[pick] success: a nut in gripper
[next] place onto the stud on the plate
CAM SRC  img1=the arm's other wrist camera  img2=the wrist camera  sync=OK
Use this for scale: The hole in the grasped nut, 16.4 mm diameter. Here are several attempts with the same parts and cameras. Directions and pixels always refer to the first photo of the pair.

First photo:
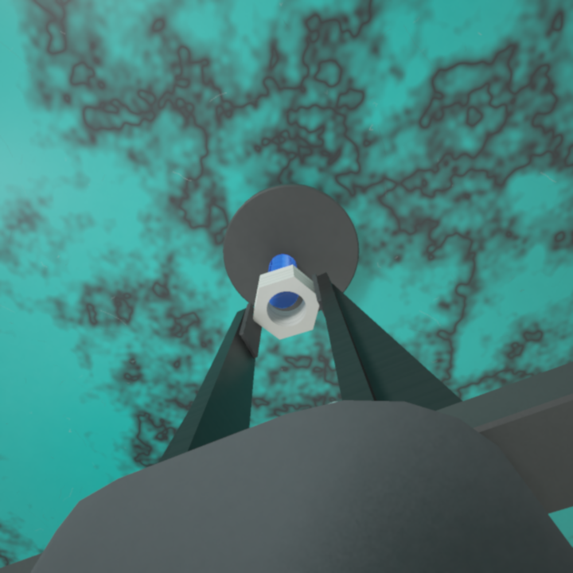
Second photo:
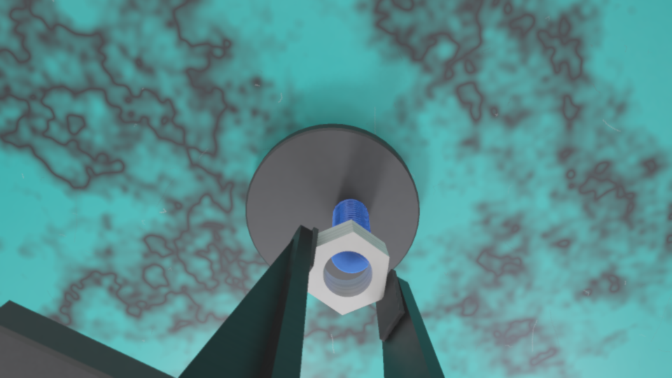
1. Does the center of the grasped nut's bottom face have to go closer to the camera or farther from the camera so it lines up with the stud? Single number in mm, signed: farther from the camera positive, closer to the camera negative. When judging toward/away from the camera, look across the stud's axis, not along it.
1.4

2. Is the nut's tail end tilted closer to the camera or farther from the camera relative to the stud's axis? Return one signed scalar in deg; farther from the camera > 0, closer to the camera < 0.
4
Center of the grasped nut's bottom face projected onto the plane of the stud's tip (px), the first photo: (285,290)

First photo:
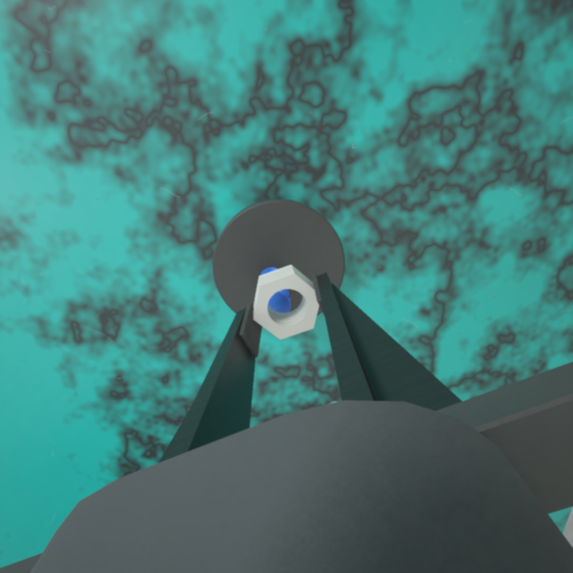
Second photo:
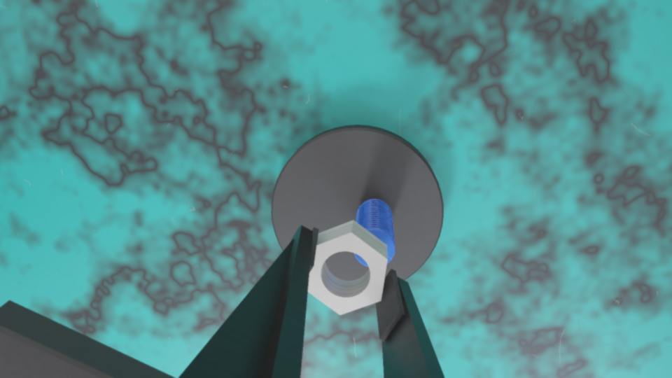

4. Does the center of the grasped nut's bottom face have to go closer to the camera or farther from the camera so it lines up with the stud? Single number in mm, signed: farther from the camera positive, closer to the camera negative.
7.6

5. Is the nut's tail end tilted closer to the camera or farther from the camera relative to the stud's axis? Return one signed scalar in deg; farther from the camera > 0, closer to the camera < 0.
0
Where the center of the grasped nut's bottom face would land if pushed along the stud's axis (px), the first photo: (283,290)
